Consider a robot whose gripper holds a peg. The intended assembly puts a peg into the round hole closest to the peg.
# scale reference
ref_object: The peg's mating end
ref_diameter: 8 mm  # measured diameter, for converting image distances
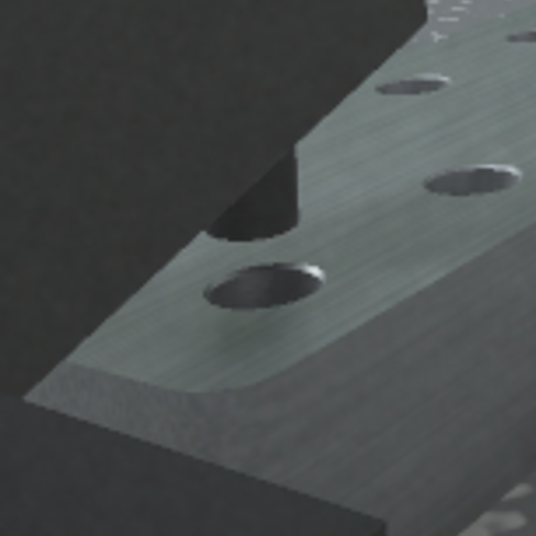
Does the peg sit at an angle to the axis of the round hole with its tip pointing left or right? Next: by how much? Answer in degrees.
Left, 2°
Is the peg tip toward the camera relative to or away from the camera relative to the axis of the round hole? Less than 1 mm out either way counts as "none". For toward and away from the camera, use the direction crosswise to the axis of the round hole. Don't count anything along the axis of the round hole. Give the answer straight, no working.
none
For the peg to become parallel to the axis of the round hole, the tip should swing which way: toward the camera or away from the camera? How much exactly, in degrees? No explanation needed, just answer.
Toward, 2°
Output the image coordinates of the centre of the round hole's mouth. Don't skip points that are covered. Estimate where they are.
(264, 285)
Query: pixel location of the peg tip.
(251, 223)
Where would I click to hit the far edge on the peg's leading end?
(250, 207)
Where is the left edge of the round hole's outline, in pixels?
(207, 293)
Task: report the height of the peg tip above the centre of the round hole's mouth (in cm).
0.53 cm
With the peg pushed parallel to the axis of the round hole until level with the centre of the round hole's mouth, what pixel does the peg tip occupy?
(256, 288)
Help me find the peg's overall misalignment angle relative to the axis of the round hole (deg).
3°
